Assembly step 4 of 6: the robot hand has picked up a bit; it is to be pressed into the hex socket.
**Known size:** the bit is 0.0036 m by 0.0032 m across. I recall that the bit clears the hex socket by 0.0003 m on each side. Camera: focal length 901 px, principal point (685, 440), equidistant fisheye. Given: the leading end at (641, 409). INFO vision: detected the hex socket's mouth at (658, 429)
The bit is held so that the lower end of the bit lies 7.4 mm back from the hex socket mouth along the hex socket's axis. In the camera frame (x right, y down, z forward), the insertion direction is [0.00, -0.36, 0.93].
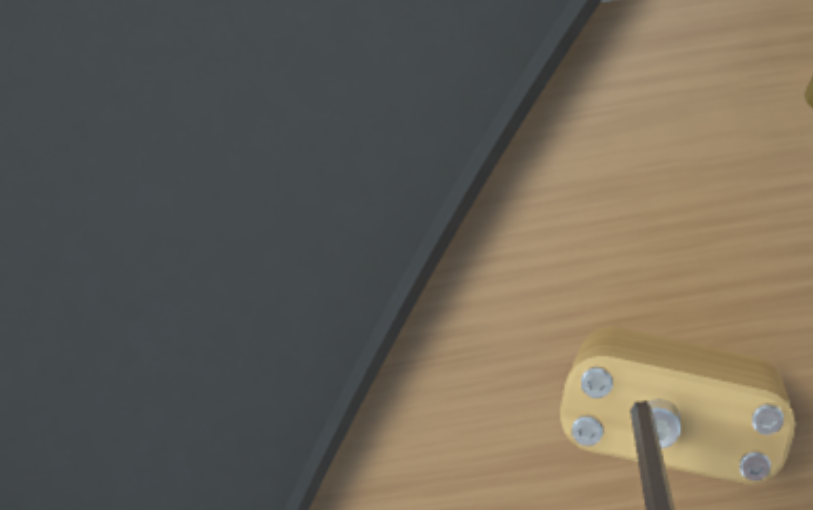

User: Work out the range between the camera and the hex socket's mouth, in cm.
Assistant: 15.3 cm
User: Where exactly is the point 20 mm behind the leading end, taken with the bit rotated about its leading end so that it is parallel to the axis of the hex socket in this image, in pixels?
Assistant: (634, 457)
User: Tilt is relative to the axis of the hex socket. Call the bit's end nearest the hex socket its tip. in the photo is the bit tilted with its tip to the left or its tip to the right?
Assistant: left
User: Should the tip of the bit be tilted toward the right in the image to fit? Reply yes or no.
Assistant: yes
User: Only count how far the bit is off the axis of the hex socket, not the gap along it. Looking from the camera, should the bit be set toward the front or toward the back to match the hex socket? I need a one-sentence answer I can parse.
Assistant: It should be set toward the back.
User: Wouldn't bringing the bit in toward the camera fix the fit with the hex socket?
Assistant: No
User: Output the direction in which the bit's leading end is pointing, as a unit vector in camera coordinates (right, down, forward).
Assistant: [-0.11, -0.38, 0.92]
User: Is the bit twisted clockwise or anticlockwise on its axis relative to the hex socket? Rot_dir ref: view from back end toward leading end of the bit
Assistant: anticlockwise
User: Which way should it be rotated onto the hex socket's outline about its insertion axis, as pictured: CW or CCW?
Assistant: CW
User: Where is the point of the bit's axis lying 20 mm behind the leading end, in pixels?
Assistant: (650, 460)
